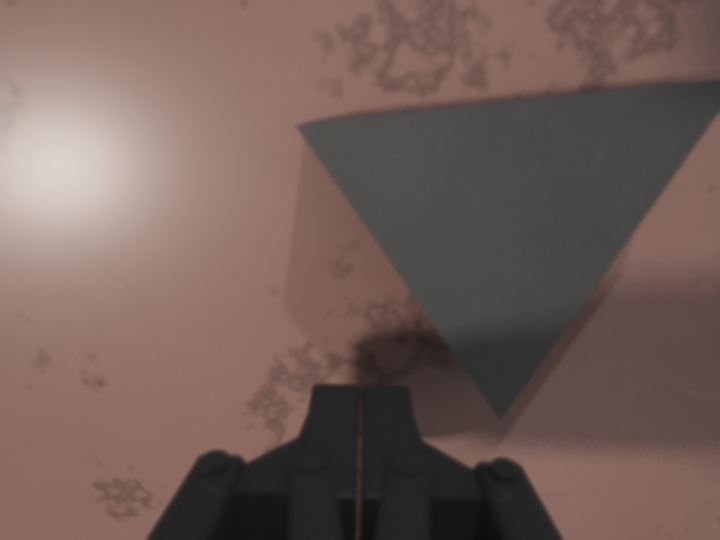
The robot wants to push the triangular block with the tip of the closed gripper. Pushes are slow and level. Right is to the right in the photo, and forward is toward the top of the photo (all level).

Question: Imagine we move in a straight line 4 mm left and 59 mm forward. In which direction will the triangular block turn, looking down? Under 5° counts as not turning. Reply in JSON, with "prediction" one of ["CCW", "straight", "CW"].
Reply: {"prediction": "CW"}
